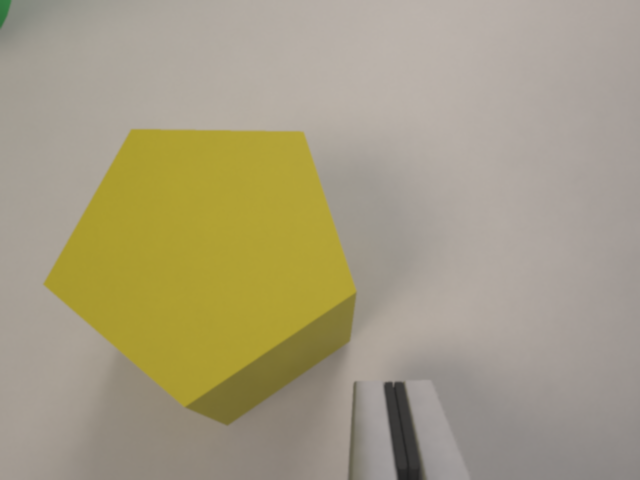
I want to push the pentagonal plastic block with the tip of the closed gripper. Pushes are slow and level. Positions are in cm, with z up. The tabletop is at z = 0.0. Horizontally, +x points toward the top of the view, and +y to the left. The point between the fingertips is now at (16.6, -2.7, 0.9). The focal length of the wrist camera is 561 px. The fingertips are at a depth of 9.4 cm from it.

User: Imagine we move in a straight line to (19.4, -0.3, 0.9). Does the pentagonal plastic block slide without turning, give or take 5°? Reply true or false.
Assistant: false
